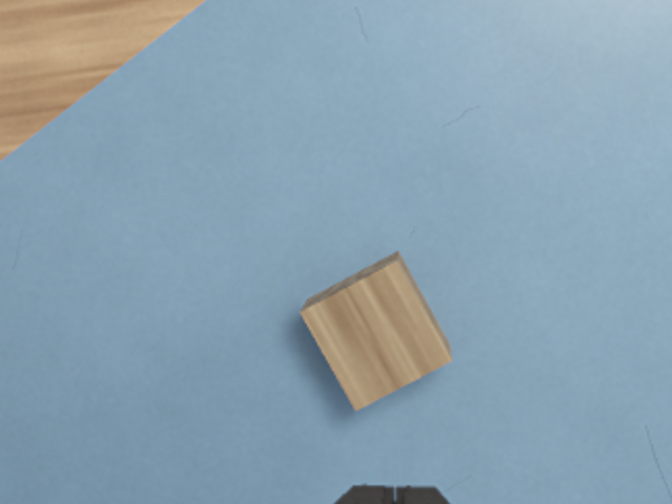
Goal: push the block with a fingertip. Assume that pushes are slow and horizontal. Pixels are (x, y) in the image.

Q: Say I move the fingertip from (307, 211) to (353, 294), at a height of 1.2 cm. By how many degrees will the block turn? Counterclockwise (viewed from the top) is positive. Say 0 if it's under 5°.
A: 0

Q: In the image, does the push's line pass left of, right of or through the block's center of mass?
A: Through it

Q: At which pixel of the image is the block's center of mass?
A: (377, 329)

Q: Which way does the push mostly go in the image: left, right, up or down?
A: down
